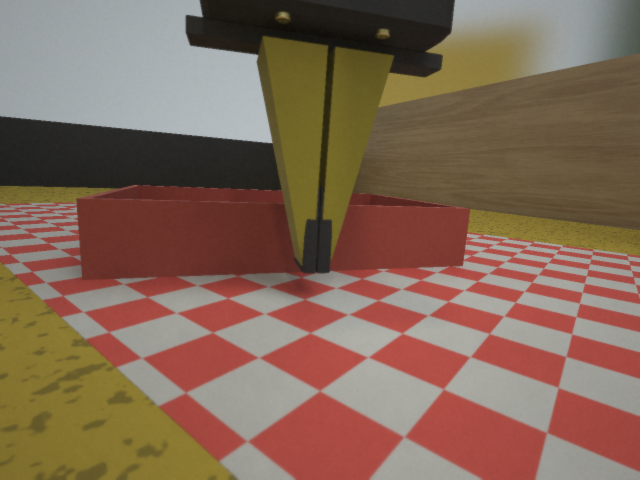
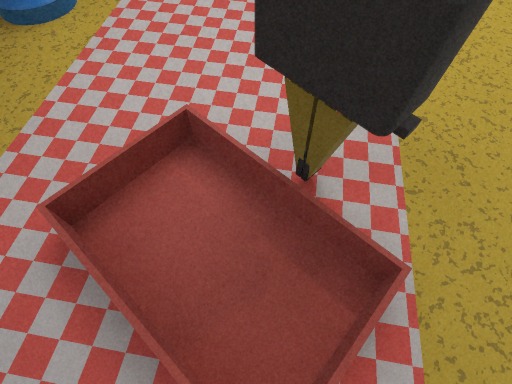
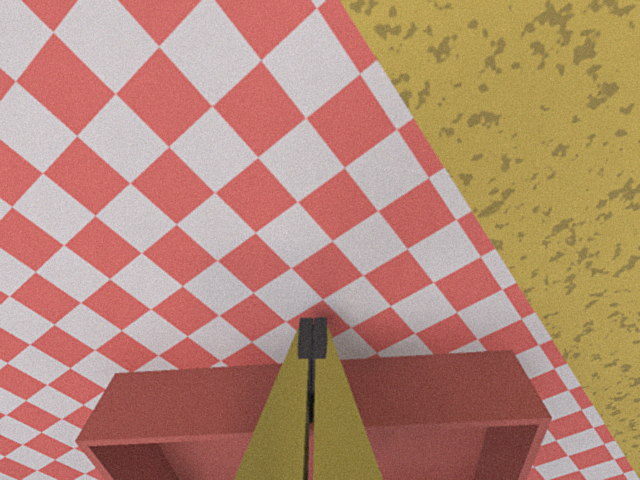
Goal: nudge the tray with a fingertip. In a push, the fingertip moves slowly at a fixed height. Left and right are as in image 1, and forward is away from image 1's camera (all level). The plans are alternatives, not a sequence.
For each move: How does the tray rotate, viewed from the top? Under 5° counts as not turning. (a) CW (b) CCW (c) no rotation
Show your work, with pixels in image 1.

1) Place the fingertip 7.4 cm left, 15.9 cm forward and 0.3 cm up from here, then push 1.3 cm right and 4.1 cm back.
Center of mass: (280, 231)
Path: (229, 211) to (233, 217)
Looking along the push, its line passes 2.8 cm right of the center of mass.
Pushing on the right turns it counterclockwise.
Answer: b

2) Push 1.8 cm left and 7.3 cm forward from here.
Center of mass: (280, 231)
Path: (311, 267) to (284, 235)
The line of the push goes through the center of mass.
That leaves almost no lever to turn it.
Answer: c

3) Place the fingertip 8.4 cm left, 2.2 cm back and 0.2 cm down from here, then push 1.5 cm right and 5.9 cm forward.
Center of mass: (280, 231)
Path: (71, 275) to (180, 245)
Looking along the push, its line passes 3.2 cm left of the center of mass.
Pushing on the left turns it clockwise.
Answer: a
